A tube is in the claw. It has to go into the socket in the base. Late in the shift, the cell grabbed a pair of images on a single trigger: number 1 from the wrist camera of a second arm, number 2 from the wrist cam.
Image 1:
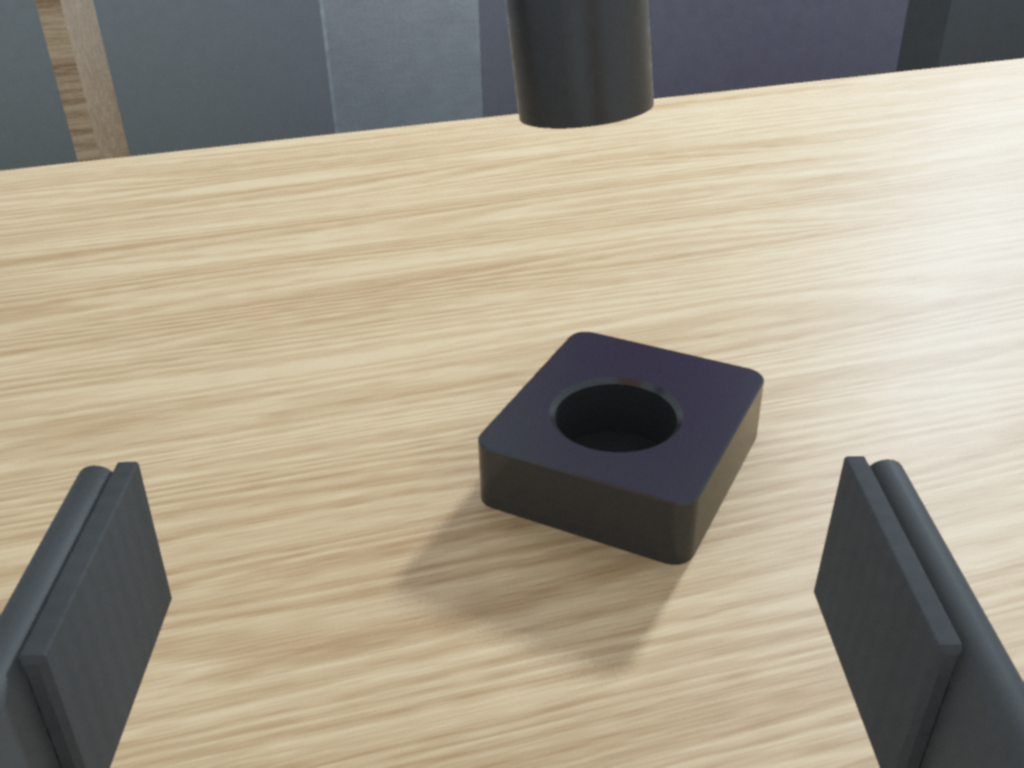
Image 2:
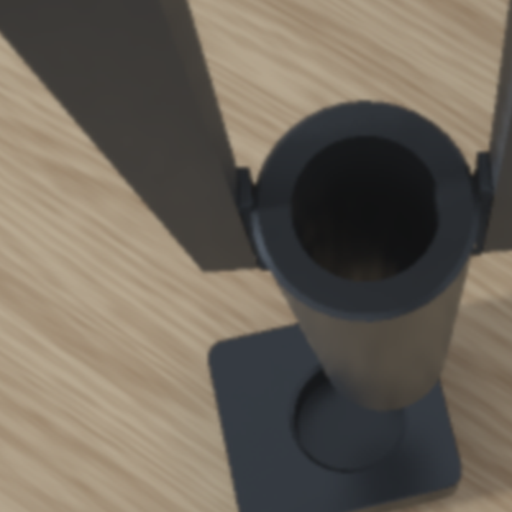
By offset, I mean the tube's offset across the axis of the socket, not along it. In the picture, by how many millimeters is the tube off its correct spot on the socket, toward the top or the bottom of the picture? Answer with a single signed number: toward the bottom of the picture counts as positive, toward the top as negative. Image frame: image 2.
+2.1 mm

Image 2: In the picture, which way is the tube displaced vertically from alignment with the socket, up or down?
Down

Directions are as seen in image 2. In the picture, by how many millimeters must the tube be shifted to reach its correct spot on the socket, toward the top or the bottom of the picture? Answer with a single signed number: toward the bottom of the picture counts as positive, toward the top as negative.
-2.1 mm

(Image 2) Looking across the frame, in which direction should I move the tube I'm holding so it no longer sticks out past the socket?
To the left.

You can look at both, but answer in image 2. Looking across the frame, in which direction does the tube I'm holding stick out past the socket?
To the right.

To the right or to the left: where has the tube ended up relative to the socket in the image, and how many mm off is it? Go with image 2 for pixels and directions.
To the right, 9.5 mm

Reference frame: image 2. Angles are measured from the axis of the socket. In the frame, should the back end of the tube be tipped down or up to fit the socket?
up

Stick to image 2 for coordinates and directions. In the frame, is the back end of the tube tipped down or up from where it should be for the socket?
down
